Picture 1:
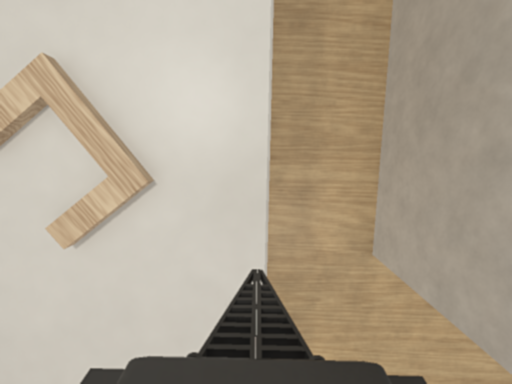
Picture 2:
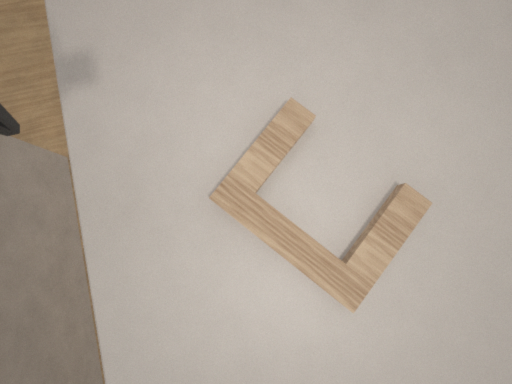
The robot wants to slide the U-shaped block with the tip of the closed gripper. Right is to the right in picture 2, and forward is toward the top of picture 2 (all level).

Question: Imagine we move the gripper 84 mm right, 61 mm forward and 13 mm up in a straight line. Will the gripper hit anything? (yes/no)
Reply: no
